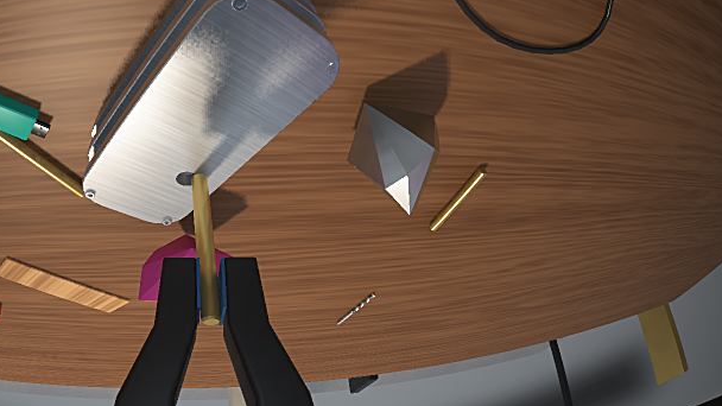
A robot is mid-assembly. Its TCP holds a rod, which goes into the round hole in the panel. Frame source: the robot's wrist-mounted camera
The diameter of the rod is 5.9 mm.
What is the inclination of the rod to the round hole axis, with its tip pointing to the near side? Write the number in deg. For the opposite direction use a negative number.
-3
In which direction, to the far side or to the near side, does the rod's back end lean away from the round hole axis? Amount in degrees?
3° to the near side
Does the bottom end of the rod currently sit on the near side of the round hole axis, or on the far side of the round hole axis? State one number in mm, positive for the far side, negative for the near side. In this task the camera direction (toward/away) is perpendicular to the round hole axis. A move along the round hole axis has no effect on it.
-0.8
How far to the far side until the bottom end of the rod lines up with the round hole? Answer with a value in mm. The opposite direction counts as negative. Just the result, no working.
0.8
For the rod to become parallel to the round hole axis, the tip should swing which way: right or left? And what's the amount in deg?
2° right
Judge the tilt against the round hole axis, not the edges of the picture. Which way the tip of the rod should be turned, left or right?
It should be turned to the right.
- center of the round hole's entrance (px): (186, 179)
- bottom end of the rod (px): (199, 177)
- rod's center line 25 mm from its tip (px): (204, 233)
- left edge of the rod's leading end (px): (193, 178)
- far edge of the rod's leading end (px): (199, 182)
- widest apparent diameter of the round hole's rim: 22 px
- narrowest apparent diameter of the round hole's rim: 14 px
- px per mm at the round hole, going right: 2.7
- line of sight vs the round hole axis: 50°
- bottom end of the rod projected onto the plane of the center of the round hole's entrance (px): (199, 177)
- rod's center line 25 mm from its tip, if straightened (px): (200, 235)
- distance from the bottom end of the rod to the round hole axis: 4.5 mm
